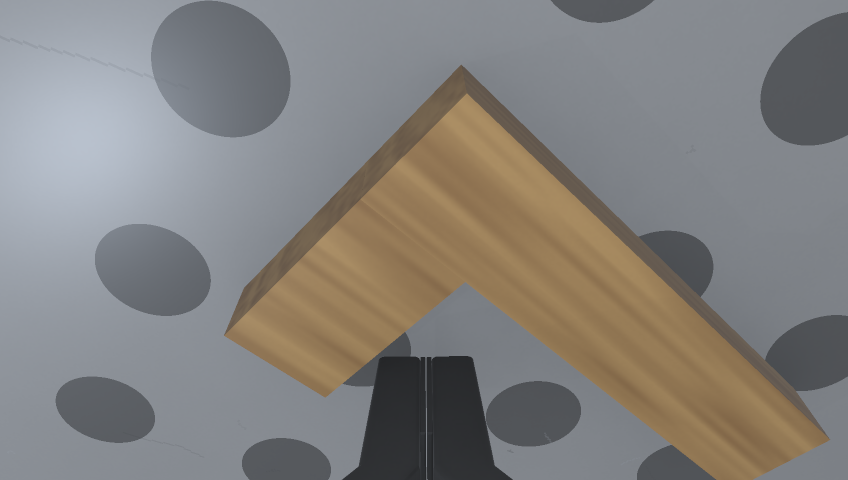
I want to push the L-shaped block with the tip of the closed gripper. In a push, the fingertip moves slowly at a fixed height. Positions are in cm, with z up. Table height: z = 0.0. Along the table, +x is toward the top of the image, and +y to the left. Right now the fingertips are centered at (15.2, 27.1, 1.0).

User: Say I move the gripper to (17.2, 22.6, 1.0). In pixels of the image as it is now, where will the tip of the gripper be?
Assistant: (644, 323)

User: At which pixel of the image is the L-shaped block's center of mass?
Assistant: (547, 304)

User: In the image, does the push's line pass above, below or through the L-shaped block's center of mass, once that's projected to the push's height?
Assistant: Below it

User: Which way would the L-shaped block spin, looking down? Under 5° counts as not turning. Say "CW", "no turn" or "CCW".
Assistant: CCW

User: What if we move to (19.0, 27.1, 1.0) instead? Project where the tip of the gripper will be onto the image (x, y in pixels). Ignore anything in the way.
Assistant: (426, 249)
